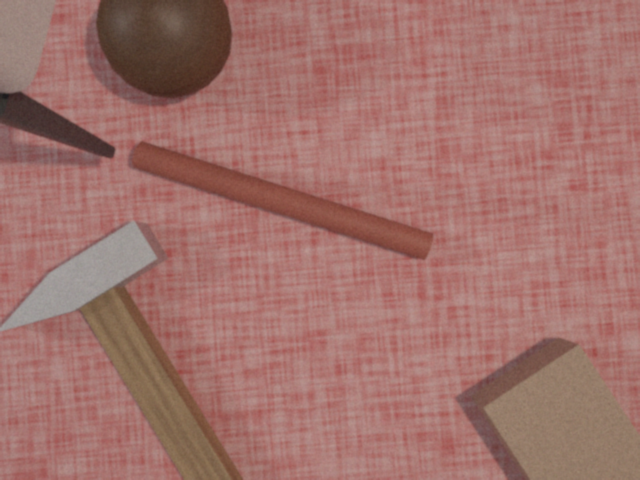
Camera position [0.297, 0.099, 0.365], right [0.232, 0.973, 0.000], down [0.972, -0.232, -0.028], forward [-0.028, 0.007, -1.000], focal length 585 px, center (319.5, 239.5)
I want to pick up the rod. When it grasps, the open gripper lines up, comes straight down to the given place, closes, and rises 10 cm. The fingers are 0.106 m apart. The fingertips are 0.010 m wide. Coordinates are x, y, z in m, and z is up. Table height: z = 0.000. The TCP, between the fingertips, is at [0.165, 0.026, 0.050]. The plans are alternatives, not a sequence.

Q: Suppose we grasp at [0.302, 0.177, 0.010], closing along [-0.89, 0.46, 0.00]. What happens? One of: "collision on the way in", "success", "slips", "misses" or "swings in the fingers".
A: misses

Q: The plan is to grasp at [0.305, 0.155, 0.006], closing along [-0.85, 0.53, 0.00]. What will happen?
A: It's held firmly, and lifts cleanly.

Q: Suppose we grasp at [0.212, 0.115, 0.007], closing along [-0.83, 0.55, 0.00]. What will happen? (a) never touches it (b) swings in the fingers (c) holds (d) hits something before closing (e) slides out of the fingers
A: d

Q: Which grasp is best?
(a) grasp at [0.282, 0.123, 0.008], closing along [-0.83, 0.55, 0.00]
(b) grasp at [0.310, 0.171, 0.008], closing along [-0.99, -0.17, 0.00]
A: (a)

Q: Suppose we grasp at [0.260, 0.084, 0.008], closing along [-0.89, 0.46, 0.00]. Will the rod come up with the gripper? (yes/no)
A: yes

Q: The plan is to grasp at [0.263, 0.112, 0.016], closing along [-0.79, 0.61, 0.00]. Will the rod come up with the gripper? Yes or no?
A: No

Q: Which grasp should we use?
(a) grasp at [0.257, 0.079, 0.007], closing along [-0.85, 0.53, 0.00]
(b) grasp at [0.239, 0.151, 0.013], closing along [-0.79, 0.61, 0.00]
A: (a)
